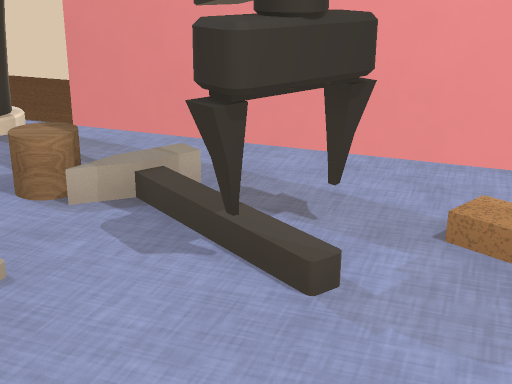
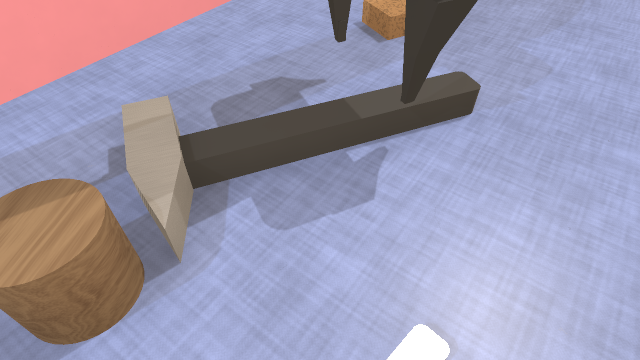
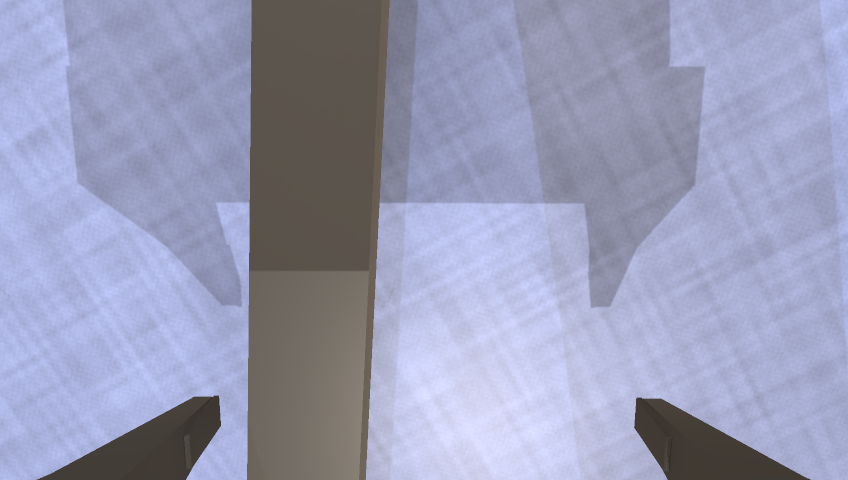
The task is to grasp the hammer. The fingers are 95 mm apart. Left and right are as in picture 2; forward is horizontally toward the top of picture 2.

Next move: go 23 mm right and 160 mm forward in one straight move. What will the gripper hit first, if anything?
Nothing
